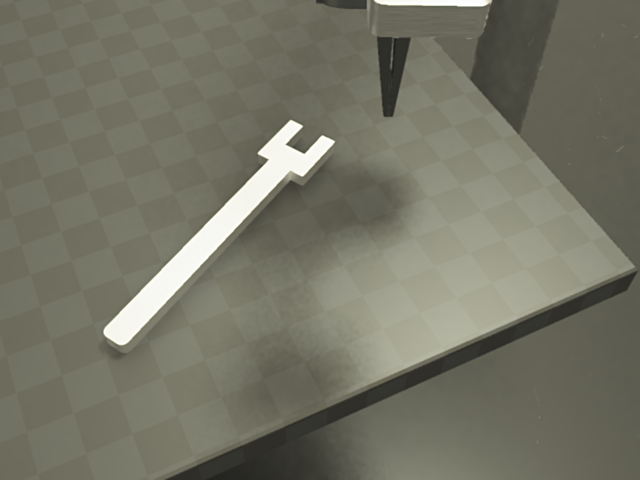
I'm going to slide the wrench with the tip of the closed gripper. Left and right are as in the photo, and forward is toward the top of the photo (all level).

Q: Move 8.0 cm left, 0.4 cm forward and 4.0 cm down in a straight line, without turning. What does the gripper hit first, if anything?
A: Nothing
